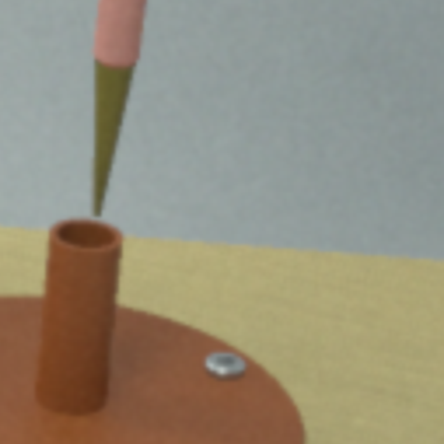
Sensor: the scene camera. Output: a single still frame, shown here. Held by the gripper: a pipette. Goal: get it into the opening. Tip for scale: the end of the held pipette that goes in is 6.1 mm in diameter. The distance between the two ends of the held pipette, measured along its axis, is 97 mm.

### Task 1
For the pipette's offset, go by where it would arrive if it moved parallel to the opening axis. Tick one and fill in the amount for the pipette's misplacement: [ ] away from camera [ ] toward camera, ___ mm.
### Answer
Away from camera, 2.7 mm
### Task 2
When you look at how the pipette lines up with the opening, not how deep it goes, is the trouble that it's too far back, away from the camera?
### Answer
Yes
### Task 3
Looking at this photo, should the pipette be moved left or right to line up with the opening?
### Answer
It should be moved left.
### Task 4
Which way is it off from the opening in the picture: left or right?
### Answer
Right
